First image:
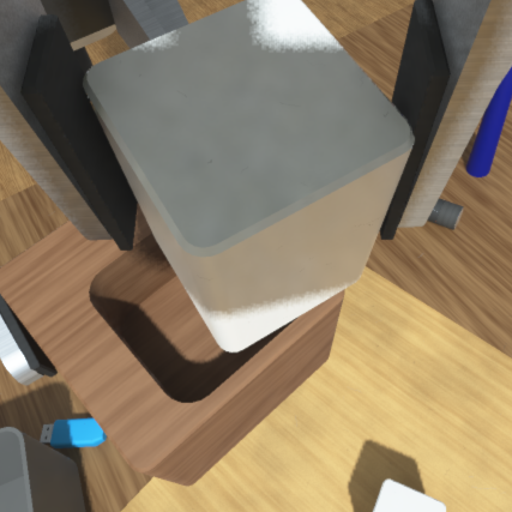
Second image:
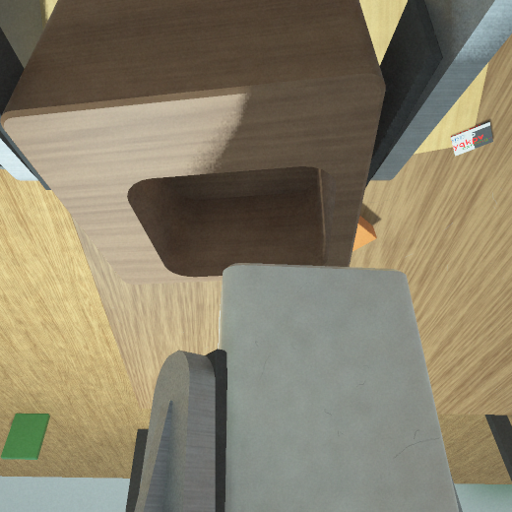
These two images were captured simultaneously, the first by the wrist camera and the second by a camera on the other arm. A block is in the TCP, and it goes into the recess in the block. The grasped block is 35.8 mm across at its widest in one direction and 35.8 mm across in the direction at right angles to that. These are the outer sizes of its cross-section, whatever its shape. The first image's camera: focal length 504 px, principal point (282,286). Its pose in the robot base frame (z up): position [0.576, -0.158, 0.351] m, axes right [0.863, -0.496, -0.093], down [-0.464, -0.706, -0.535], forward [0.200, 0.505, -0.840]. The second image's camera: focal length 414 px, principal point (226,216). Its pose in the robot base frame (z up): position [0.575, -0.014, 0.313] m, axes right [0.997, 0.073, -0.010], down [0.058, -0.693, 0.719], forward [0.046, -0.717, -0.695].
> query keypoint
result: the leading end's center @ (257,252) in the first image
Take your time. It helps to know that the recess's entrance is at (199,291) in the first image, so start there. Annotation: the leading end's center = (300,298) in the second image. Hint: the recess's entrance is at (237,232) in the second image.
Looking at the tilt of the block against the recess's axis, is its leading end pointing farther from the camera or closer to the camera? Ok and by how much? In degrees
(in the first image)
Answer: farther, 3°
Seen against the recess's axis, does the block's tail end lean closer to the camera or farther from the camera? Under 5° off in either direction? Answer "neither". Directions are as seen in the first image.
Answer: neither
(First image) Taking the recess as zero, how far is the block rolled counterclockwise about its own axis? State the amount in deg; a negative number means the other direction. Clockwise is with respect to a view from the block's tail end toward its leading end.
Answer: -11
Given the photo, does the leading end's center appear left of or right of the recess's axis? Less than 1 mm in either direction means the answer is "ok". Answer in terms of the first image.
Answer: right
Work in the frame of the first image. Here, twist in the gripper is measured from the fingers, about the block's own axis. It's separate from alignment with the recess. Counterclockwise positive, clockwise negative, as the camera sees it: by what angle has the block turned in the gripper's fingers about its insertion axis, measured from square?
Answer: 30°
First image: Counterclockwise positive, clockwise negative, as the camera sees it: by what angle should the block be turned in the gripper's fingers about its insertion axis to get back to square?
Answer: -30°
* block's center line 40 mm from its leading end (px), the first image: (248,135)
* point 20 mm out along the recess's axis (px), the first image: (184,252)
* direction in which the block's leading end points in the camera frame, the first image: [-0.01, 0.38, 0.93]
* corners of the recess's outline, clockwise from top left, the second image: (116,181), (339,163), (326,270), (171,278)
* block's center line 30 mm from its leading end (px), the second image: (311,451)
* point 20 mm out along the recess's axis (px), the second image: (237,314)
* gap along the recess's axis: 13.6 mm
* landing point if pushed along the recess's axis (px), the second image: (295,246)
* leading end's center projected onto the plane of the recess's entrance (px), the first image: (260,278)
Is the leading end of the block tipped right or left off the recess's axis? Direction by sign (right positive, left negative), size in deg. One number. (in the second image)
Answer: 0
